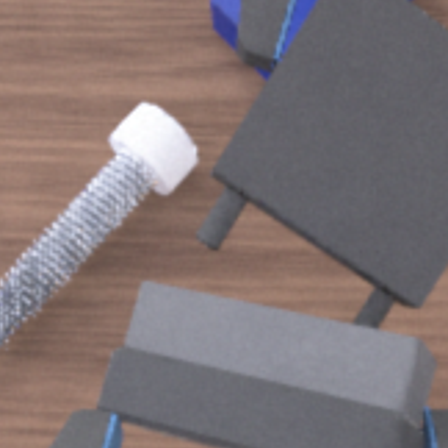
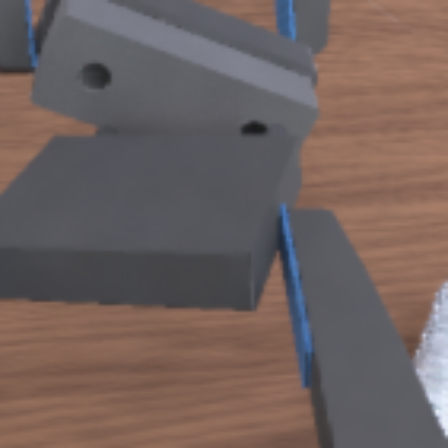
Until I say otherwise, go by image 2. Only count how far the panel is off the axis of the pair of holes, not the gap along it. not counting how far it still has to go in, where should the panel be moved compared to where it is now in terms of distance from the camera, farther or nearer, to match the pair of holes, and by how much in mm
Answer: nearer, 3.3 mm
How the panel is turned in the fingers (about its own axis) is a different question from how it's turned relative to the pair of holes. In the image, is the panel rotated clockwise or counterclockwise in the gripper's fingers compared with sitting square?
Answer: counterclockwise
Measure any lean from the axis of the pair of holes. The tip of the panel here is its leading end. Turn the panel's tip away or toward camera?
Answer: toward
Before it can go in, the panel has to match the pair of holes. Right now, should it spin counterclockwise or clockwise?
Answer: clockwise
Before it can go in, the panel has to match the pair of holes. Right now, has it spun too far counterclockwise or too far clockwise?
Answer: counterclockwise
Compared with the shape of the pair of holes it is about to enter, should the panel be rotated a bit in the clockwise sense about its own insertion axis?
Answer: Yes
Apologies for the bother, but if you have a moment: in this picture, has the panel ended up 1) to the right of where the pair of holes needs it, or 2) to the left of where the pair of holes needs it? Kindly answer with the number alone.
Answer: 1
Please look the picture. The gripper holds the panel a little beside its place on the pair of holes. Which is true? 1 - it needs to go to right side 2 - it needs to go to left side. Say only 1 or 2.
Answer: 2
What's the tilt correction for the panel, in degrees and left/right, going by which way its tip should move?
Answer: 16° left
